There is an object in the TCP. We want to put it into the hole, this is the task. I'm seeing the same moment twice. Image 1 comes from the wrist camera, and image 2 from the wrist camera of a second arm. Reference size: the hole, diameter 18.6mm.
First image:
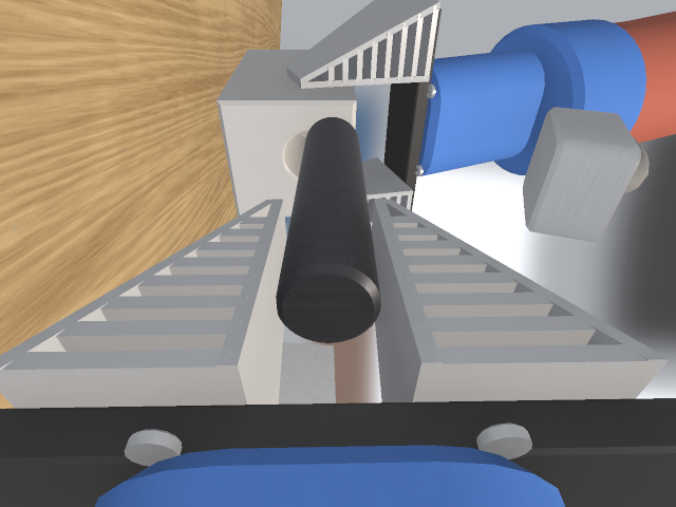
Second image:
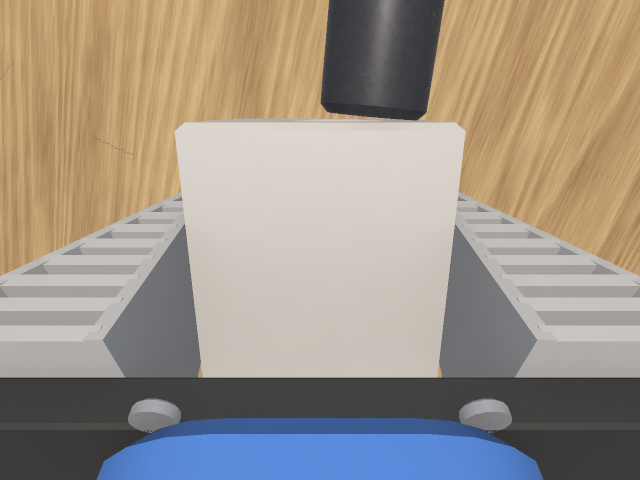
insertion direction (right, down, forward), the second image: [0.00, 0.95, 0.31]

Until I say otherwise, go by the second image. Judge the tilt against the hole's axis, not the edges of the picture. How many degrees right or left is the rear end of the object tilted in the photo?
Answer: 5° right.

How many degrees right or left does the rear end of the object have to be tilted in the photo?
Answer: 5° left.

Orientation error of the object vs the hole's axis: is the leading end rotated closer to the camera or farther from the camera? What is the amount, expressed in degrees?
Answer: closer, 2°

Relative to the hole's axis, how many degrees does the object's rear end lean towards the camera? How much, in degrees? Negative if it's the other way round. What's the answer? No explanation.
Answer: -2
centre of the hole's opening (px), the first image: [310, 157]
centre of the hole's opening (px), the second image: [336, 120]
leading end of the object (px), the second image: [371, 116]
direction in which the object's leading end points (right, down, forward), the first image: [0.00, -0.56, 0.83]
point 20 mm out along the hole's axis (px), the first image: [309, 186]
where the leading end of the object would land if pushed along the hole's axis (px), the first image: [332, 141]
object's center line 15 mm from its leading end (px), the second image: [383, 19]
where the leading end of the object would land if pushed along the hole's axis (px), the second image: [371, 121]

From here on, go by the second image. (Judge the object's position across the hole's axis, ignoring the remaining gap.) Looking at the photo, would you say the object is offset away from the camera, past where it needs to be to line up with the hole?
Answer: No

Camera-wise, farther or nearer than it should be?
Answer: Nearer

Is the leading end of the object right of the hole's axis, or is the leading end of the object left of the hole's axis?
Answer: right

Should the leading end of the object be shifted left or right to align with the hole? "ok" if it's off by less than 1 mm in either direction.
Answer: left
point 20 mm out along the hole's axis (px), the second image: [337, 1]
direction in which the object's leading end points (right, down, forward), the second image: [-0.09, 0.95, 0.29]
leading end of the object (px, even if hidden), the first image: [332, 143]
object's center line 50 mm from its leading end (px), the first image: [330, 213]

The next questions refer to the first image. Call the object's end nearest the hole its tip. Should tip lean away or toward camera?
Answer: toward
